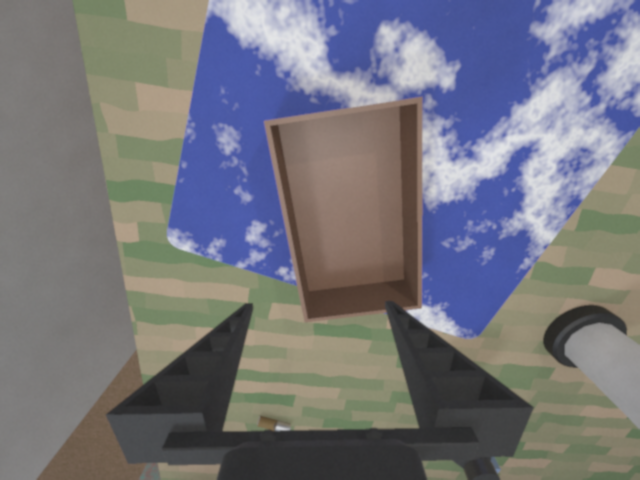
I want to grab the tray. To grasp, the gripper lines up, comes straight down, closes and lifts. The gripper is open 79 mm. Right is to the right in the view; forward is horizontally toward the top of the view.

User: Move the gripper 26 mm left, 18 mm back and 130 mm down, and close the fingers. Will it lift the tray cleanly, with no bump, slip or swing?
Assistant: Yes.
